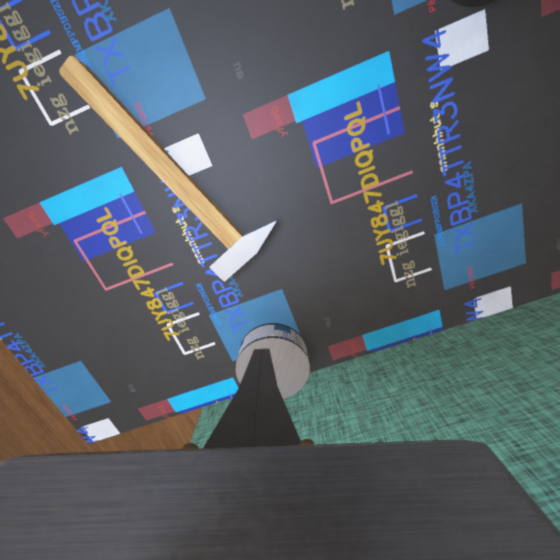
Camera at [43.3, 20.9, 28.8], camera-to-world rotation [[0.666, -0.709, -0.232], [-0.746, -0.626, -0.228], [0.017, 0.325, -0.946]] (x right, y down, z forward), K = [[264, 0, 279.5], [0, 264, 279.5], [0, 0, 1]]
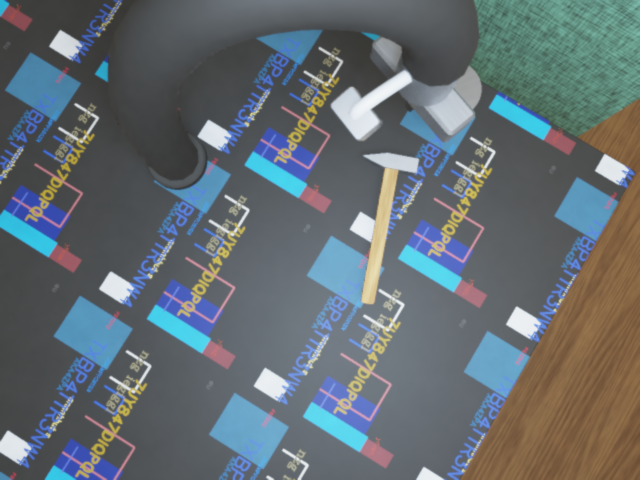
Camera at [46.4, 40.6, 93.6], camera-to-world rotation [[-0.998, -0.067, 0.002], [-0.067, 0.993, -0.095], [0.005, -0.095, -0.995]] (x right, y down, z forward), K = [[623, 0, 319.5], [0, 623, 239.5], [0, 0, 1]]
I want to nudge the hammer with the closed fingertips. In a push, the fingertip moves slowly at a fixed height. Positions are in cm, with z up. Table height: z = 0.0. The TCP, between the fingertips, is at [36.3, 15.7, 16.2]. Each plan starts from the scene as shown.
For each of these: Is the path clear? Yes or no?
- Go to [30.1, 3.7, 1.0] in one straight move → No
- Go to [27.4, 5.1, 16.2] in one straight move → Yes
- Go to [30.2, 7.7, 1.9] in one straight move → No
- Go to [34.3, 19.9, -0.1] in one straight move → No
